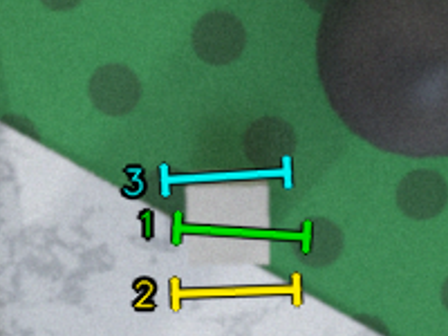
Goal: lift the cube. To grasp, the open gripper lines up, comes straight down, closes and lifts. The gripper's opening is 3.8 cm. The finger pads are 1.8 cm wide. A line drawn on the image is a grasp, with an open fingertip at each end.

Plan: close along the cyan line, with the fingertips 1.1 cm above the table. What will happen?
It's held firmly, and lifts cleanly.
